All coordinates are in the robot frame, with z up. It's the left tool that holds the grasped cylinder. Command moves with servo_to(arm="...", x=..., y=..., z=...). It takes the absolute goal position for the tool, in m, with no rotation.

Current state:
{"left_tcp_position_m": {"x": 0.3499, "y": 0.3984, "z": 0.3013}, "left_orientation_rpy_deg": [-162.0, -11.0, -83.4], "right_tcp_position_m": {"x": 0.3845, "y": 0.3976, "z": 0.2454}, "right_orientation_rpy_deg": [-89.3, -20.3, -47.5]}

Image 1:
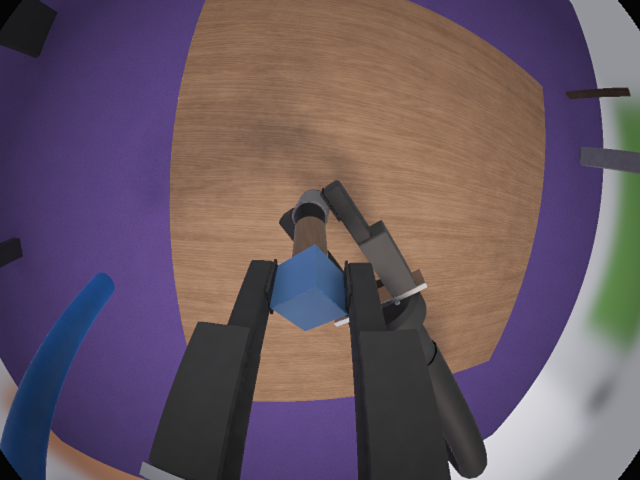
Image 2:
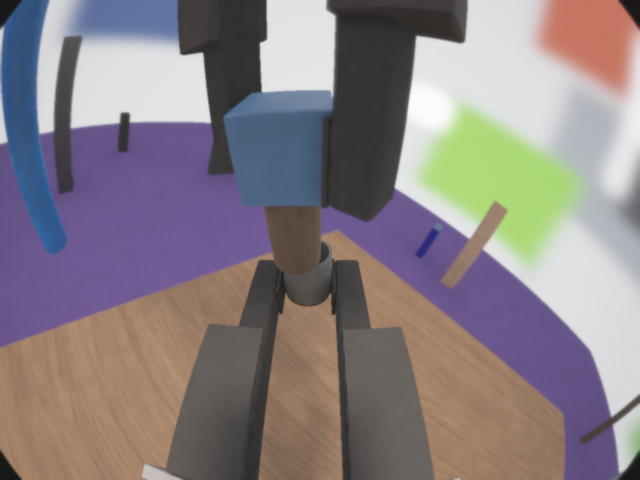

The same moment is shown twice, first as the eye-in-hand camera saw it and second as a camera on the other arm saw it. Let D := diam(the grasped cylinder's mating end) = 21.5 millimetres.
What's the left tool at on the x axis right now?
0.3499
